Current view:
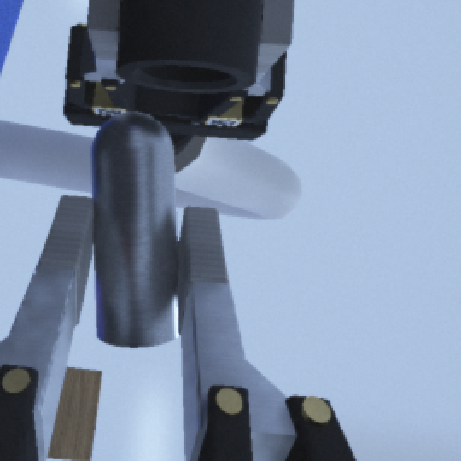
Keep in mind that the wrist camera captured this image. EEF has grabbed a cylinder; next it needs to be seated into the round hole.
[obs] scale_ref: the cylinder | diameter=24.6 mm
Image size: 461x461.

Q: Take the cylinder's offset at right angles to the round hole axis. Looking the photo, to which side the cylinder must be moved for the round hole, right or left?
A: Right

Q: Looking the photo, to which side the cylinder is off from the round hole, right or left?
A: Left

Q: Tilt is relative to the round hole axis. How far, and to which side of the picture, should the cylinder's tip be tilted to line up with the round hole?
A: 7.0° to the right

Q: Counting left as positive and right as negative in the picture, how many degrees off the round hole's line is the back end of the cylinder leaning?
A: -7.0°
